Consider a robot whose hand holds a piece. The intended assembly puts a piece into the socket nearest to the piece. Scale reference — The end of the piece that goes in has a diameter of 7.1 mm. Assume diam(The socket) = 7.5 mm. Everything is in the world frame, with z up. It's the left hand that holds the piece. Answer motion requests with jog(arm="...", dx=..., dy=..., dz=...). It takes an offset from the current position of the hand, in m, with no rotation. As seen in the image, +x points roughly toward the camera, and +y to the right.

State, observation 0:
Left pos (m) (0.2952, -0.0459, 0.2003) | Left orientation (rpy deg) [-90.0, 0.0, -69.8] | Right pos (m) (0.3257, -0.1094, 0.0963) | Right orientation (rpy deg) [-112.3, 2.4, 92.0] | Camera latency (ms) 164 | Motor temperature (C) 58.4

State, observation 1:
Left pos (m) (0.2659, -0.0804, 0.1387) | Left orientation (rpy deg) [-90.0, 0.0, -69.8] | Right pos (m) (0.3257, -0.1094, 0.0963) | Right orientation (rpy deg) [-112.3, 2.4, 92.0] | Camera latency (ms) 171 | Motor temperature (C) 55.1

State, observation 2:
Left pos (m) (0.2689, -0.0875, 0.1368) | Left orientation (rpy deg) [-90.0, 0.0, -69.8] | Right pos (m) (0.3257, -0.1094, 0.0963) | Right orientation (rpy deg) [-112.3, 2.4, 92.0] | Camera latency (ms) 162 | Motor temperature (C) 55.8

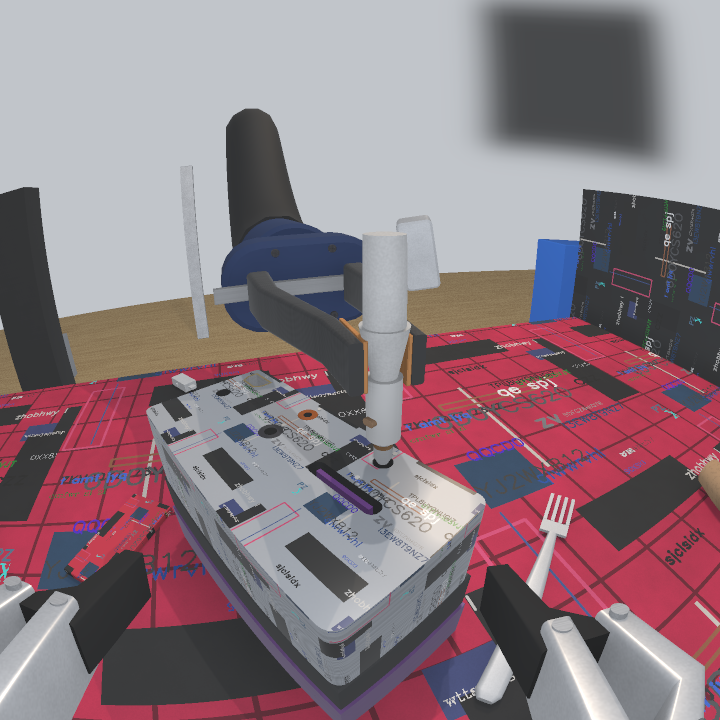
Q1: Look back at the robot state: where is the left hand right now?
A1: (0.2689, -0.0875, 0.1368)
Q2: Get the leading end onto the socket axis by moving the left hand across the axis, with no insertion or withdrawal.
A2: jog(arm="left", dx=-0.0001, dy=0.0001, dz=0.0000)
